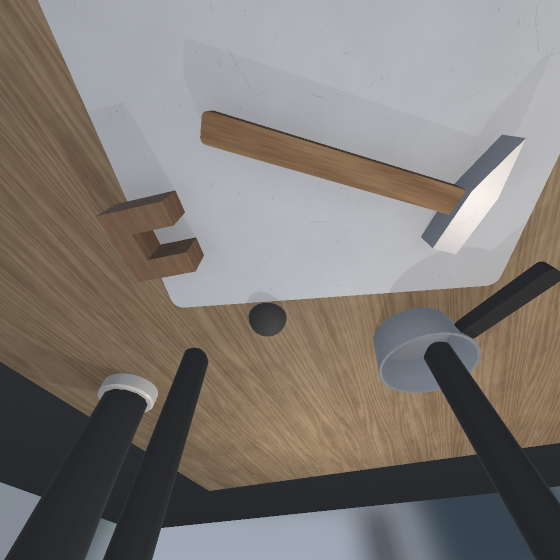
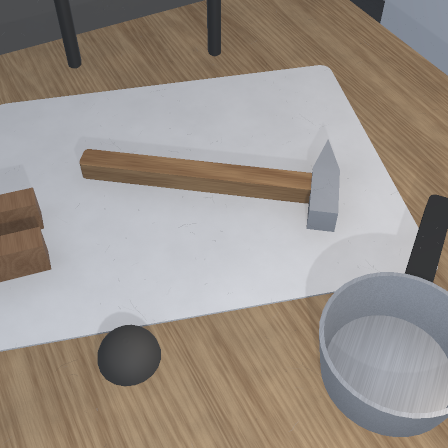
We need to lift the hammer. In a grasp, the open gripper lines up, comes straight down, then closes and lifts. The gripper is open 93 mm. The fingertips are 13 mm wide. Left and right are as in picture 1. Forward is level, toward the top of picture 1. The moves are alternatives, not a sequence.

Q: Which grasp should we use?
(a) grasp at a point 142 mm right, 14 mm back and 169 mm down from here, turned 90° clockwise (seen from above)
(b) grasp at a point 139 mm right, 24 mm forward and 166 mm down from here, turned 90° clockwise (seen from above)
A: (a)

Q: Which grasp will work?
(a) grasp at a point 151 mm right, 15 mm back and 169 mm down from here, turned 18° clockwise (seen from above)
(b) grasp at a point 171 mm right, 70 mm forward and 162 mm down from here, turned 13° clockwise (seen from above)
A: (a)

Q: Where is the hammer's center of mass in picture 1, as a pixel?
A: (448, 202)

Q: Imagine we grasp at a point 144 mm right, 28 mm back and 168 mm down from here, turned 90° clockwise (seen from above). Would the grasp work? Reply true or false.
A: false

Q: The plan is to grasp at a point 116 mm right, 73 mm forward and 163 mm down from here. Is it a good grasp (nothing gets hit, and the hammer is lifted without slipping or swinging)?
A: No

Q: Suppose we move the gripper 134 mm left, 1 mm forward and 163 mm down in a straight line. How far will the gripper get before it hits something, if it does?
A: About 186 mm

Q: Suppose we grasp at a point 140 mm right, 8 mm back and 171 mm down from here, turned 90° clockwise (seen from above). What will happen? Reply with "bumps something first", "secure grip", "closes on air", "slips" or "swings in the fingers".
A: secure grip
